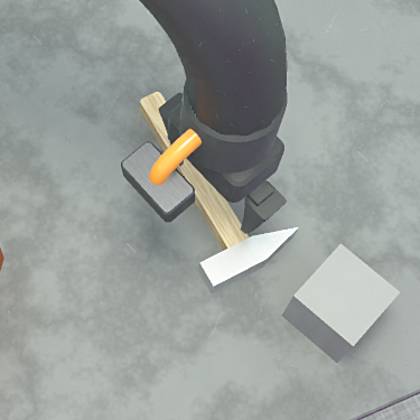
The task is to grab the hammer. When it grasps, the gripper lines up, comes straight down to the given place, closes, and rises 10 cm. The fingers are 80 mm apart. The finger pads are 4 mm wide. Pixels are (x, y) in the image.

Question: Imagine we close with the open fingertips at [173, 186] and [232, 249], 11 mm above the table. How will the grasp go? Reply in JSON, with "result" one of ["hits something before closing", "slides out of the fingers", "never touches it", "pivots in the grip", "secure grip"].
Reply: {"result": "hits something before closing"}
